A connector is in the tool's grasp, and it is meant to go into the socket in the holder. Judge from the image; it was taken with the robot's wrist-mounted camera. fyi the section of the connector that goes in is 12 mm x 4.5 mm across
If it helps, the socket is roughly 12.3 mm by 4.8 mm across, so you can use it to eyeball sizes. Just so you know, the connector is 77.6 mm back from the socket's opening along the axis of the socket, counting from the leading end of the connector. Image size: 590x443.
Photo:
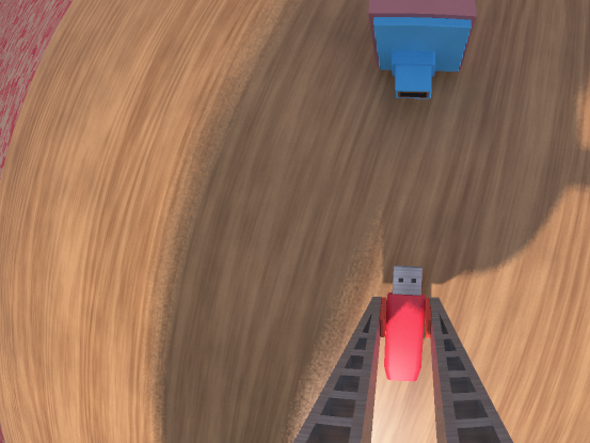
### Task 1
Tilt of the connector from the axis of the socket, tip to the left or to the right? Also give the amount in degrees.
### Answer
right, 2 degrees
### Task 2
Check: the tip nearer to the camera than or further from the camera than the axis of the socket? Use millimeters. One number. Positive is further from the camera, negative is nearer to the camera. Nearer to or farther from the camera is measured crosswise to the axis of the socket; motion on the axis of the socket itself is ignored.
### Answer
-1.8
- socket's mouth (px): [413, 94]
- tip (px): [407, 266]
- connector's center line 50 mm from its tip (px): [402, 375]
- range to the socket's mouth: 16.2 cm
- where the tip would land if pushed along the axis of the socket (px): [410, 93]
